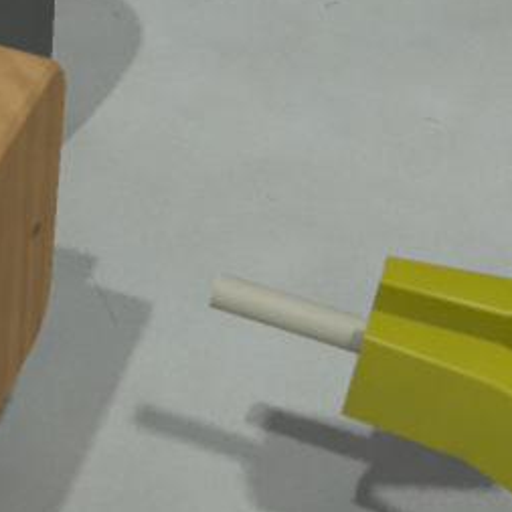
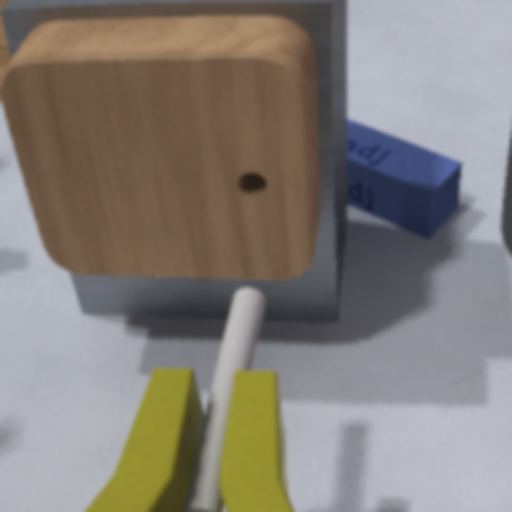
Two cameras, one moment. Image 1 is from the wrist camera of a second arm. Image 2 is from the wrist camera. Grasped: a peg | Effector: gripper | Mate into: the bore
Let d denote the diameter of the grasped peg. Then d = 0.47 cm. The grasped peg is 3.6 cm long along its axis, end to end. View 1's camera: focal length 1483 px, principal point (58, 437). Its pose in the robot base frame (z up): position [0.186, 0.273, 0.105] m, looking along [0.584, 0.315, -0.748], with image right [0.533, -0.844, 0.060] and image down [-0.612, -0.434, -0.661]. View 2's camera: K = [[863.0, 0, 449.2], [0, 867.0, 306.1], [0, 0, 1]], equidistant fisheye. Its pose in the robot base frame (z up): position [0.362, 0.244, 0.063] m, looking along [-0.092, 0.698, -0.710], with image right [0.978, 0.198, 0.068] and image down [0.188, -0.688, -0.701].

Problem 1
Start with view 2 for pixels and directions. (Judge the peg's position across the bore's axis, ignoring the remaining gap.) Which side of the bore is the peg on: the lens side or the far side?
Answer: the far side

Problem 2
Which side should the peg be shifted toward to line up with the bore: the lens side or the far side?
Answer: the lens side

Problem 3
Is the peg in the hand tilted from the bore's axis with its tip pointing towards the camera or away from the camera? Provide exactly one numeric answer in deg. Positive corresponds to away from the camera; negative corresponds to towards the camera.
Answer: -1

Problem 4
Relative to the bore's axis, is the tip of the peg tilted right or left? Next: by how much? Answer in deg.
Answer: right, 2 degrees

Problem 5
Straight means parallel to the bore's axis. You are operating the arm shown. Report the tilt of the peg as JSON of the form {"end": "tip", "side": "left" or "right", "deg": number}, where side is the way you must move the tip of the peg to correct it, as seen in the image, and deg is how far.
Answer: {"end": "tip", "side": "left", "deg": 2}

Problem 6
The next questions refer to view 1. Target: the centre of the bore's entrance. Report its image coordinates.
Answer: (34, 240)

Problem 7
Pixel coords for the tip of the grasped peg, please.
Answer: (215, 289)

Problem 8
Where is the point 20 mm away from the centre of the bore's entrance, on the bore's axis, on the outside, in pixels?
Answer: (181, 281)

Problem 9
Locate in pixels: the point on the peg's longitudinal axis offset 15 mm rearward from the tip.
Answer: (326, 324)

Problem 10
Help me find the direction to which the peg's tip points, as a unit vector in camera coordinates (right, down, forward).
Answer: [-0.93, -0.32, 0.20]

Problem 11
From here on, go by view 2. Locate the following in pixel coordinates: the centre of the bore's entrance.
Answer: (252, 184)

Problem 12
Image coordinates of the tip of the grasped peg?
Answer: (250, 299)

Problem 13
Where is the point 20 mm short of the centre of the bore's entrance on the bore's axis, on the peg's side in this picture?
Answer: (233, 267)

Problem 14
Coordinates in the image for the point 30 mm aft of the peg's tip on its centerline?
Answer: (210, 473)

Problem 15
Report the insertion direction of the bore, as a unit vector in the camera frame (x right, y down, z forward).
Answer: [-0.02, -0.71, 0.70]

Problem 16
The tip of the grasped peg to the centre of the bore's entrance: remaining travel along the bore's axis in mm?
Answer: 24.1 mm

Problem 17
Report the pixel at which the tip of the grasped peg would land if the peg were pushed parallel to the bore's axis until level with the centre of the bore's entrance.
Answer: (270, 196)

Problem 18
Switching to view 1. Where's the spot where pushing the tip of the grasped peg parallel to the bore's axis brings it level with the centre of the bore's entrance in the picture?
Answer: (41, 240)
